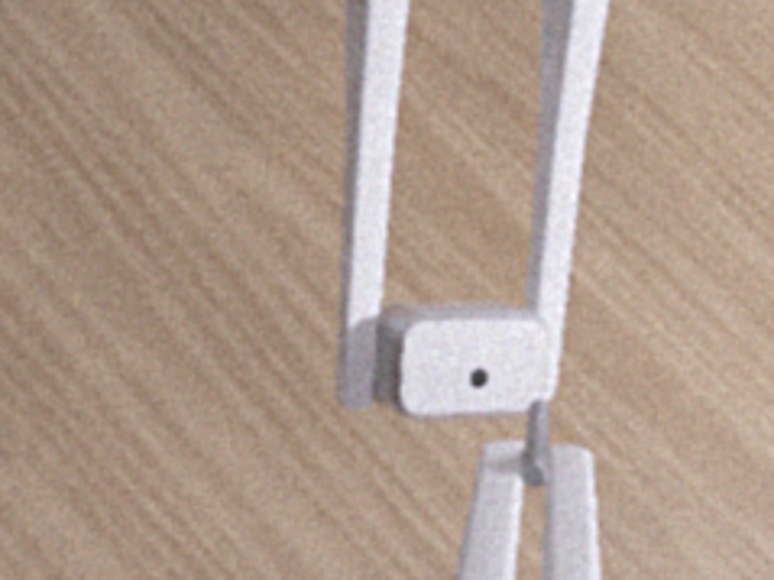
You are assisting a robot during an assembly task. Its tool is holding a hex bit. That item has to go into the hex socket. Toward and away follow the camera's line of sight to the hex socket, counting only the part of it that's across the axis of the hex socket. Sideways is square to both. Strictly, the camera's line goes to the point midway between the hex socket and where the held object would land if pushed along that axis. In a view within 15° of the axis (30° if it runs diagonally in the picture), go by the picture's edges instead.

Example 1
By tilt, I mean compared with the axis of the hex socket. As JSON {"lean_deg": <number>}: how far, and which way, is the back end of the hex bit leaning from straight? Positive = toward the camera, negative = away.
{"lean_deg": 27.5}

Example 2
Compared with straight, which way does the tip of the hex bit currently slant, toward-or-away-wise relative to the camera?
Away from the camera

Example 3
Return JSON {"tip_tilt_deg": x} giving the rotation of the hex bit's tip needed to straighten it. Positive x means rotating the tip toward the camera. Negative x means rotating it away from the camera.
{"tip_tilt_deg": 27.5}

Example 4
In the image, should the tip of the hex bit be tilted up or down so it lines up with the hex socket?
down

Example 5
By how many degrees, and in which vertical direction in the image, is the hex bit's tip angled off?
13.0° up

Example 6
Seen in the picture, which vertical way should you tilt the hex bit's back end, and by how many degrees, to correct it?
Up, 13.0°

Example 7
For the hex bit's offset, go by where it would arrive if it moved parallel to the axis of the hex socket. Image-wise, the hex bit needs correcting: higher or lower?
Higher
